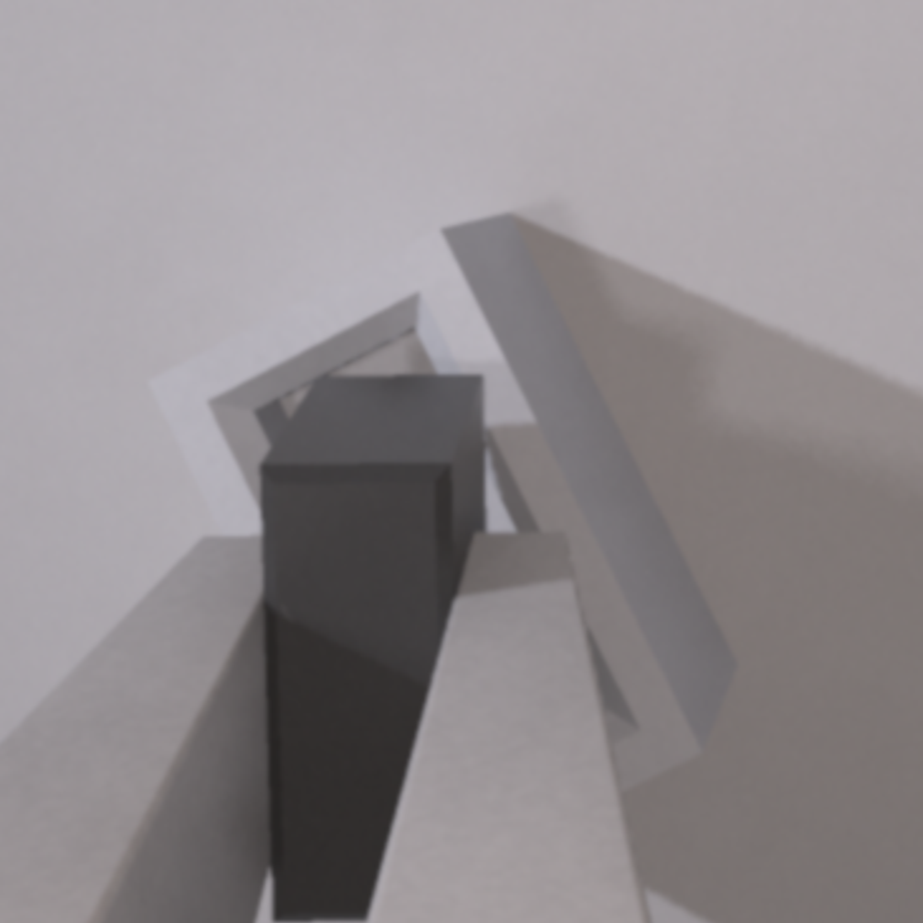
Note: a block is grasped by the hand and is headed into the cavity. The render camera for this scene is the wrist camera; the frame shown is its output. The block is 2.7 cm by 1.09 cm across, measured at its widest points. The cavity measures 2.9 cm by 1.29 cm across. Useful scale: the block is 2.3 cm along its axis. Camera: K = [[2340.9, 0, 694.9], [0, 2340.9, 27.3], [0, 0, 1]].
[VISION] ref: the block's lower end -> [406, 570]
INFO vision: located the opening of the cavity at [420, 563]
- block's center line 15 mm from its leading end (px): [377, 650]
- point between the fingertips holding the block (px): [391, 621]
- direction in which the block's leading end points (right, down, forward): [0.00, -0.09, 1.00]
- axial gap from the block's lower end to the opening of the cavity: 3.5 mm
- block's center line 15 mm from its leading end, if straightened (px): [347, 620]
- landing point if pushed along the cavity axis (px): [419, 560]

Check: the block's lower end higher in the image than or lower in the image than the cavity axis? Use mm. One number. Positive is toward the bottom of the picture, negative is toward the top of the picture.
-0.2

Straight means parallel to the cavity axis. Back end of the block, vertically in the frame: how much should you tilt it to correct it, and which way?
7°, up

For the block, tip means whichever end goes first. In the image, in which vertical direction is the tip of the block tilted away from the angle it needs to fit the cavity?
Up

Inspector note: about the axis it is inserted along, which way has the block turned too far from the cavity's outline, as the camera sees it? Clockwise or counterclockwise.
clockwise

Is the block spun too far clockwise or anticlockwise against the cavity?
clockwise

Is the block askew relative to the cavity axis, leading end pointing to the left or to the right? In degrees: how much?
7° left

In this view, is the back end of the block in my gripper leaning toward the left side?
No
